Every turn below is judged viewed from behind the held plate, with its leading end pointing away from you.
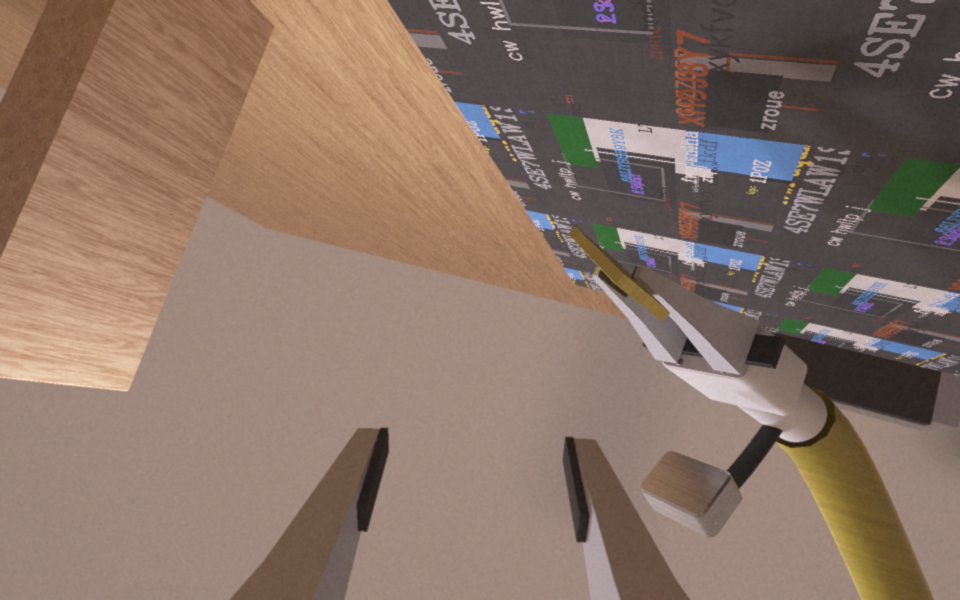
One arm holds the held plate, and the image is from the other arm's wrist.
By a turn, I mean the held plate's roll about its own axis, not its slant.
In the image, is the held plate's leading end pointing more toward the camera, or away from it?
Toward
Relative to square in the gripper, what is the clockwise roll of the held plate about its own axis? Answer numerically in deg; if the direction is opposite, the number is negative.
-30
